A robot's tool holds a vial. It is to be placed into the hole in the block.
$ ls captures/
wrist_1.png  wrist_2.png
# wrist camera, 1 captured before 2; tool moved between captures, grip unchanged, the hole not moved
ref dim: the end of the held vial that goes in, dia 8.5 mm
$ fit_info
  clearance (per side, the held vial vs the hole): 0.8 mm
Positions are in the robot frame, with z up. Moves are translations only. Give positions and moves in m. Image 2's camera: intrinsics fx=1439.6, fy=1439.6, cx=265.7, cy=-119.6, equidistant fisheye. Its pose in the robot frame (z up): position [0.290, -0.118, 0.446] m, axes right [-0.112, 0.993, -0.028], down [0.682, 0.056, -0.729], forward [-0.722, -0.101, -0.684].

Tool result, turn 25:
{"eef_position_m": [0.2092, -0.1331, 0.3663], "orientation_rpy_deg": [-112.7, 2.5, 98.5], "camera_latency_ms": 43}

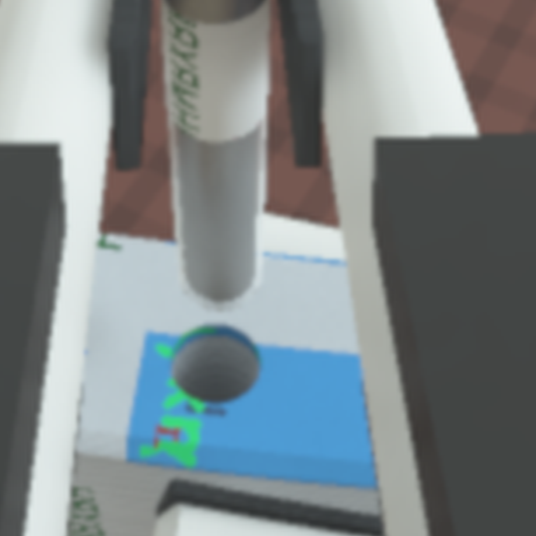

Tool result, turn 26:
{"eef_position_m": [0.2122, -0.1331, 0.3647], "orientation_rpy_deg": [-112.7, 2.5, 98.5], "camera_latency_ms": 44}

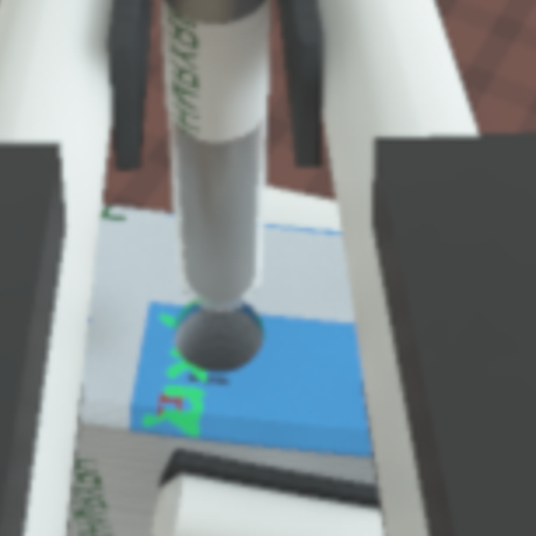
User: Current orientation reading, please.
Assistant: [-112.7, 2.5, 98.5]
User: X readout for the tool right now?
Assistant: 0.2122
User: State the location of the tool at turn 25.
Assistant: [0.2092, -0.1331, 0.3663]
